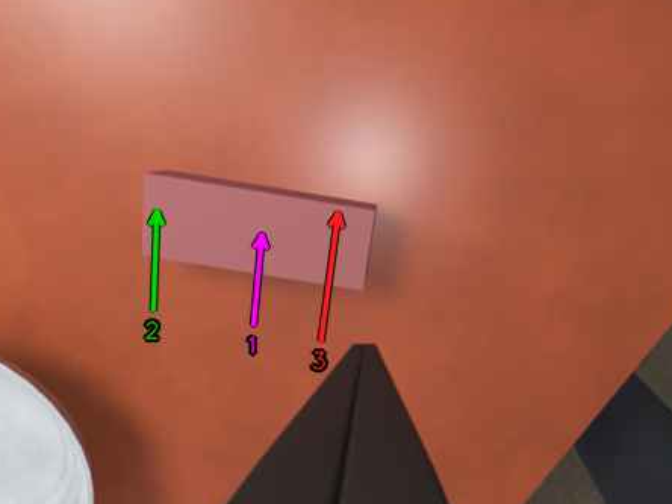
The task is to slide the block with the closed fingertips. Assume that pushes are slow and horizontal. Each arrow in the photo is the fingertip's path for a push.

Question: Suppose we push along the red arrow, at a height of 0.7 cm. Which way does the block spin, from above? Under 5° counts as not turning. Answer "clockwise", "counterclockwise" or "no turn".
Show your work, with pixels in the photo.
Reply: The push goes from (321, 340) to (338, 213).
In the photo, it goes mostly up.
The center of mass is at (263, 228).
The push's line passes right of the center of mass.
Pushing up, right of the center of mass, turns it counterclockwise.
Answer: counterclockwise
